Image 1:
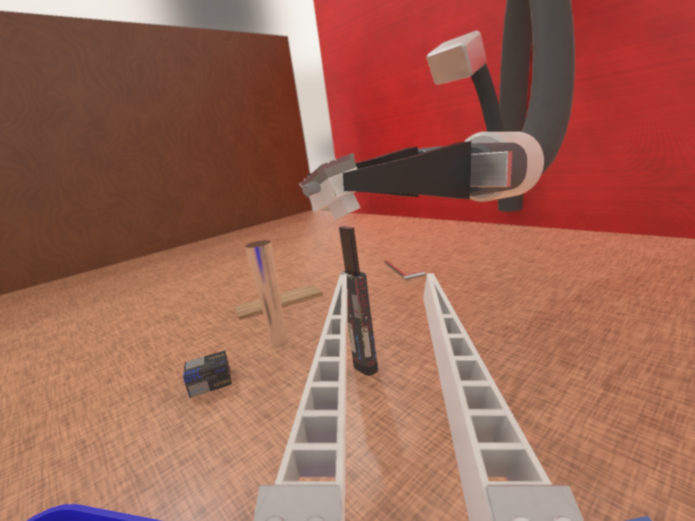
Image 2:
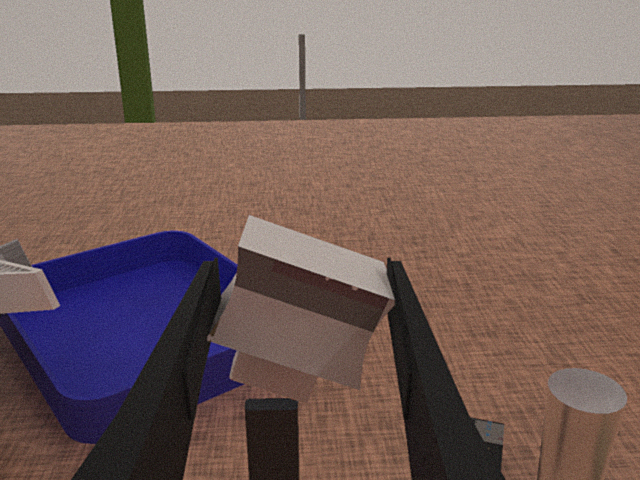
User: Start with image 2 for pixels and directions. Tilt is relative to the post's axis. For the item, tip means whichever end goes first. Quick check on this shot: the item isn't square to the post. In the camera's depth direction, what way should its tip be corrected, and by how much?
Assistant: Away from the camera, 6°

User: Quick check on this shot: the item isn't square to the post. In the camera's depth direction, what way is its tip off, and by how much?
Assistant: Toward the camera, 6°

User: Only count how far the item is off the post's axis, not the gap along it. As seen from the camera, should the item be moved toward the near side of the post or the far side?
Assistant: far

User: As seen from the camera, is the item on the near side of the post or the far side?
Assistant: near

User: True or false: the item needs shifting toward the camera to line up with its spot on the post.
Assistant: False

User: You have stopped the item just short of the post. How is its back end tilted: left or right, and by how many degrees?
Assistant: Right, 21°

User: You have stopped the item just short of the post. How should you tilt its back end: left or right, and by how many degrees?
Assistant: Left, 21°

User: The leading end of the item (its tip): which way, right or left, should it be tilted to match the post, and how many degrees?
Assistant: Right, 21°
